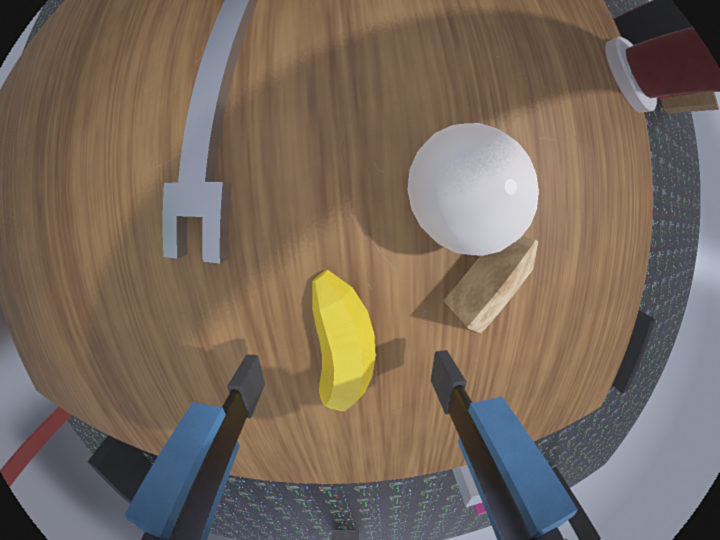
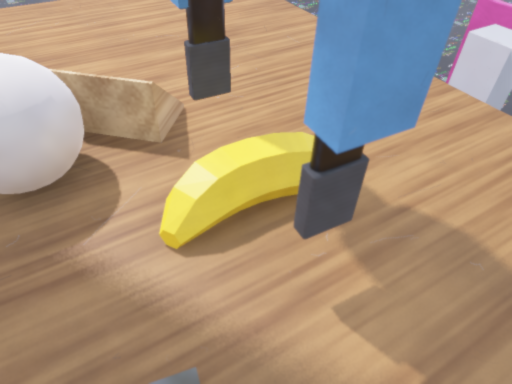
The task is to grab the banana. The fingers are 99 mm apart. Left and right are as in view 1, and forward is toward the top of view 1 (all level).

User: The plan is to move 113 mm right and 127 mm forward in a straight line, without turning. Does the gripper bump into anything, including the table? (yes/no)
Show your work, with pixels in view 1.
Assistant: Path of the gripper's tip: [346, 372] to [545, 152]
Height above the table: 30 mm to 30 mm
After 19 mm, a finger hits the wooden wedge at [472, 328].
Answer: yes
